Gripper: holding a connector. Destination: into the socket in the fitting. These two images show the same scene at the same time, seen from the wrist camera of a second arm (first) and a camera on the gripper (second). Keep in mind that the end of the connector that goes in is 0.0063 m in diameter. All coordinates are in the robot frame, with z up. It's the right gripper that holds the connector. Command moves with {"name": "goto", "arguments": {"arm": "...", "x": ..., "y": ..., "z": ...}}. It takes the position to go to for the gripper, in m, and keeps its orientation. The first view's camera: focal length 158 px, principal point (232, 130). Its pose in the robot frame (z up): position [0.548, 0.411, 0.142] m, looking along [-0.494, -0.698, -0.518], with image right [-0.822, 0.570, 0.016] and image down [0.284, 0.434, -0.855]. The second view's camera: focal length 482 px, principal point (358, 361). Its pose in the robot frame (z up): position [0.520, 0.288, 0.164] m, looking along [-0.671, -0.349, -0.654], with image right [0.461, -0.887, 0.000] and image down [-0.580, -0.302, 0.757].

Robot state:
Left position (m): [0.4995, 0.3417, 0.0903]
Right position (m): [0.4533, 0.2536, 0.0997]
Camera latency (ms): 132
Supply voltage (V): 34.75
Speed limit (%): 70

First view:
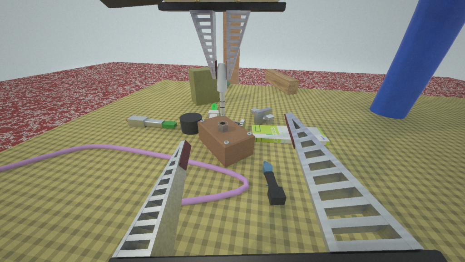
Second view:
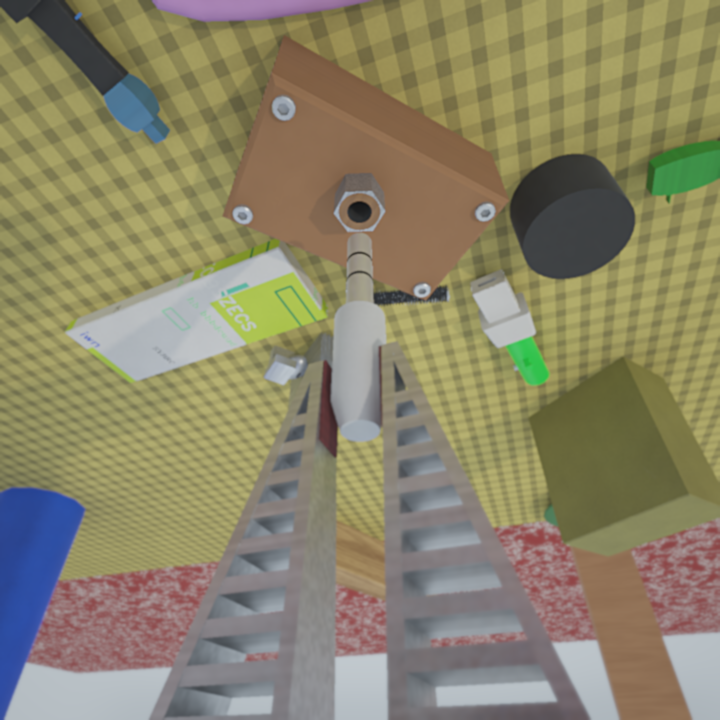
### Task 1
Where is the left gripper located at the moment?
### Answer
[0.4995, 0.3417, 0.0903]

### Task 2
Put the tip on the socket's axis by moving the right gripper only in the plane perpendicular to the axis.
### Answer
{"name": "goto", "arguments": {"arm": "right", "x": 0.4533, "y": 0.2536, "z": 0.0997}}

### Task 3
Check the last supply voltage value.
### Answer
34.75 V
